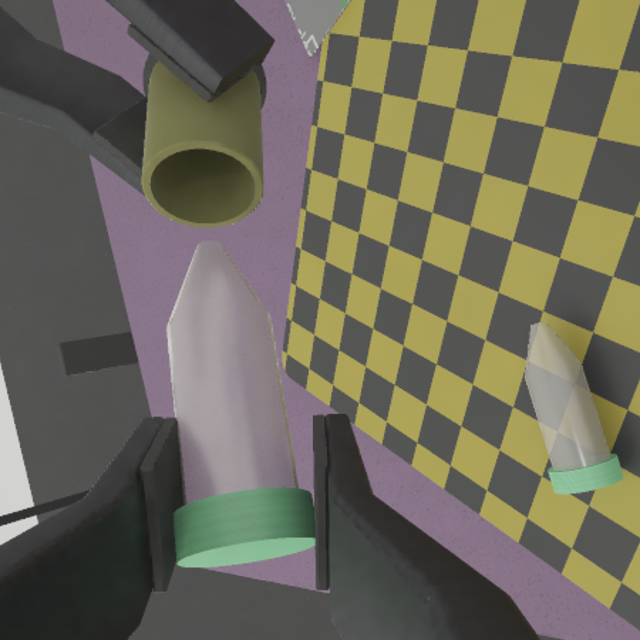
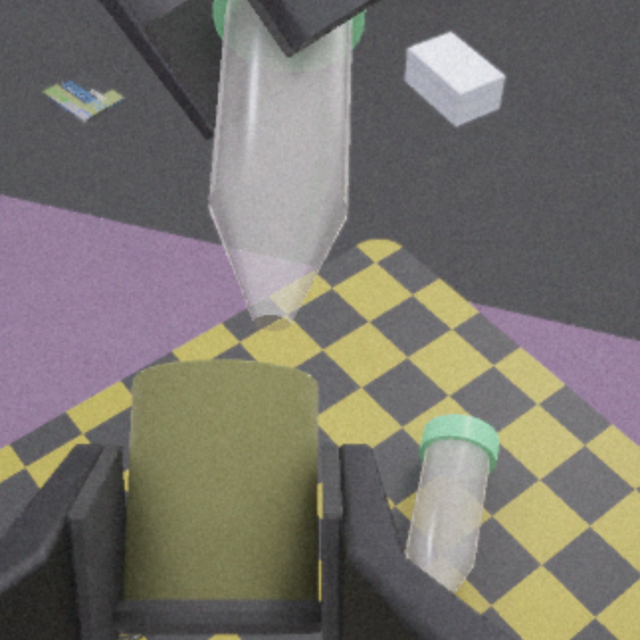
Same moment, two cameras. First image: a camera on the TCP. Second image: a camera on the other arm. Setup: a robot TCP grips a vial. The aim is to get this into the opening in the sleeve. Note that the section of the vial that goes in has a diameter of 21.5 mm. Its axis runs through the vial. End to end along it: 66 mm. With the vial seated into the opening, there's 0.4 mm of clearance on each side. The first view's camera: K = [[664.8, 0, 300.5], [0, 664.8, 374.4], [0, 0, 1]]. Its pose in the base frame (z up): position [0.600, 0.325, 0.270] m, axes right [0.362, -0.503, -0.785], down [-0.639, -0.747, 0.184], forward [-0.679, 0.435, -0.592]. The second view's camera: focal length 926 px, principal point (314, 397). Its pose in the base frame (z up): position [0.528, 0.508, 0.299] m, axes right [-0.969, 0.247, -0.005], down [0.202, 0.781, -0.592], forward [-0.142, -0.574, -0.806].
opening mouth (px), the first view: (203, 188)
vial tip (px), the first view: (209, 247)
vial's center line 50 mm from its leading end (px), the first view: (238, 469)
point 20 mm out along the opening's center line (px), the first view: (202, 263)
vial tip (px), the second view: (272, 323)
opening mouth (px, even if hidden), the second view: (226, 382)
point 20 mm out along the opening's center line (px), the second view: (229, 249)
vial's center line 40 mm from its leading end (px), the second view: (284, 101)
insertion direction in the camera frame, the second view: [0.00, 0.97, -0.22]
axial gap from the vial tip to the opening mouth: 1.00 cm
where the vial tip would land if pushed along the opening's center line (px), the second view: (271, 389)
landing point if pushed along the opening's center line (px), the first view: (209, 211)
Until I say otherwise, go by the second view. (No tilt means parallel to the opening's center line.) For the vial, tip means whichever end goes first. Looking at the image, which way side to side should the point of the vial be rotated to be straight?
Right
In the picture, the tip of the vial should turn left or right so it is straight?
right
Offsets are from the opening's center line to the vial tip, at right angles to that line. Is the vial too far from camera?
Yes
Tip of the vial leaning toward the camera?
Yes
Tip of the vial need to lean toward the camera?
No
